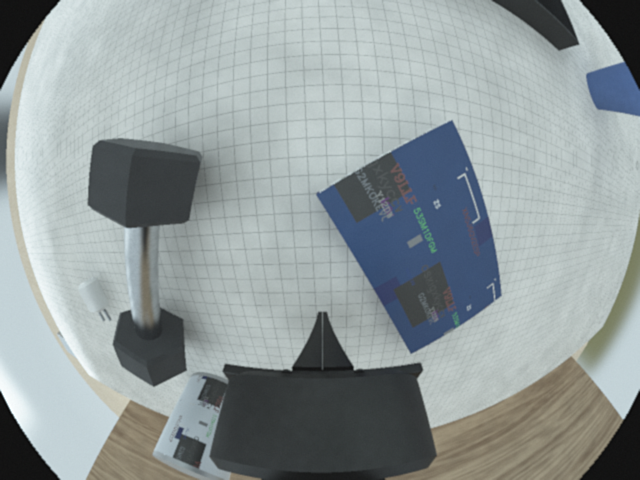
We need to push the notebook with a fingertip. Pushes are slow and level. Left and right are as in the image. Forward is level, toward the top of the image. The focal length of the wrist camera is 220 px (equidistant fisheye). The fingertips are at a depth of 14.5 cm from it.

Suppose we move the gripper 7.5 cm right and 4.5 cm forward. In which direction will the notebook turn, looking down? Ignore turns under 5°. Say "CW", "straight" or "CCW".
straight
